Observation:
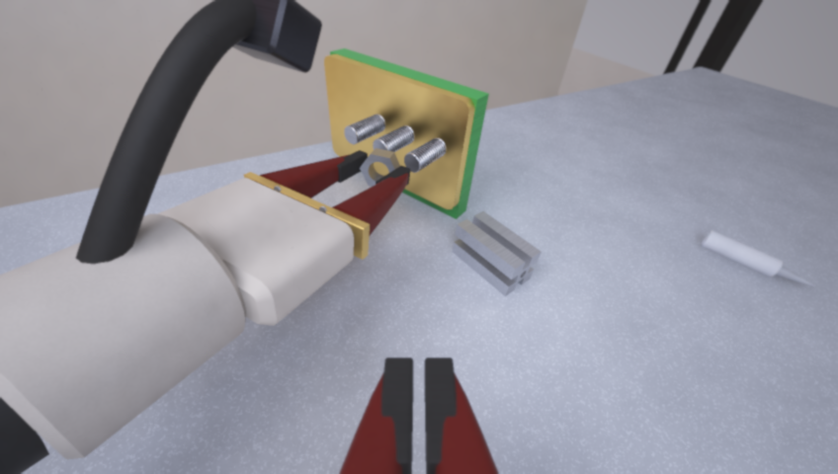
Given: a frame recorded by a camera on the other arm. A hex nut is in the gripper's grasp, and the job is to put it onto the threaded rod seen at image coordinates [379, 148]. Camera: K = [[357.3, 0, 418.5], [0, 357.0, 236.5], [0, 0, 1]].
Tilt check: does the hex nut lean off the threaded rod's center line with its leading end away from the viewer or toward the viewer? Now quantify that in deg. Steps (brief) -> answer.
Leading end at [383, 165]
10 mm back along its center line: [380, 170]
If it were straight, that would be at [374, 170]
The difference has a component of 3.4 px toward the viewer
At about 0.84 px/mm, that's 3.4 / 0.84 = 4.0 mm
Its rear end leans asin(4.0 / 10) = 24° that way, so its leading end points away from the viewer
So: Away, 24°
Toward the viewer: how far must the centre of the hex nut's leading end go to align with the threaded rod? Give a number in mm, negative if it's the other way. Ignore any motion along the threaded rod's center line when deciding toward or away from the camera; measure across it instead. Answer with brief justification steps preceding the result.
Leading end at [383, 165], threaded rod at [379, 148]
Gap along the axis ≈ 6.9 mm
Pushed straight on, it lands at [389, 162]
Its miss has a component of 2.3 px toward the viewer
Scale that way ≈ 0.84 px/mm
Offset = 2.3 / 0.84 = 2.7 mm
So: -2.7
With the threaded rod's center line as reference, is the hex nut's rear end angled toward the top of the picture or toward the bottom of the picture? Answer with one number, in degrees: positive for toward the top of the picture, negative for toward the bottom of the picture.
-10
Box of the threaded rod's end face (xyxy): [372, 139, 386, 157]
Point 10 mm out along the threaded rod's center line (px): [370, 153]
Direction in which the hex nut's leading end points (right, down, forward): [0.19, -0.53, 0.83]
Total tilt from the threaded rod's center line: 26°
